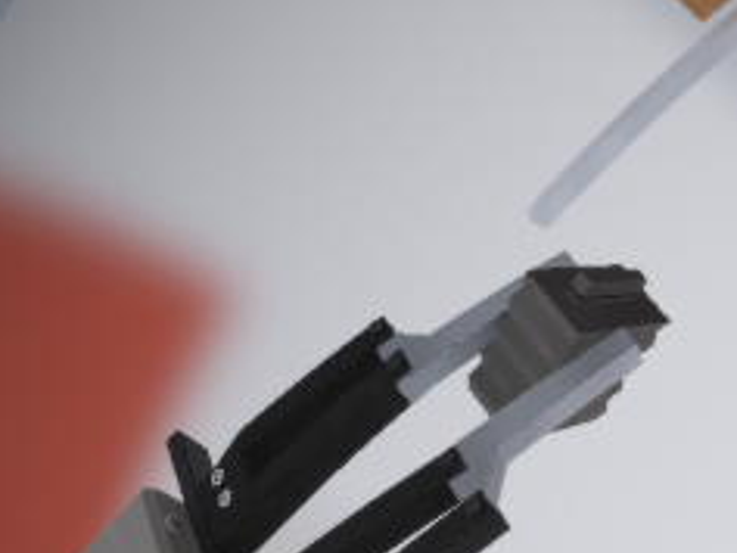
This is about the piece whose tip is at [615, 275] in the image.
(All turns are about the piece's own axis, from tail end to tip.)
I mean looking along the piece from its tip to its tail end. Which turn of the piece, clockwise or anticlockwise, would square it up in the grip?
clockwise
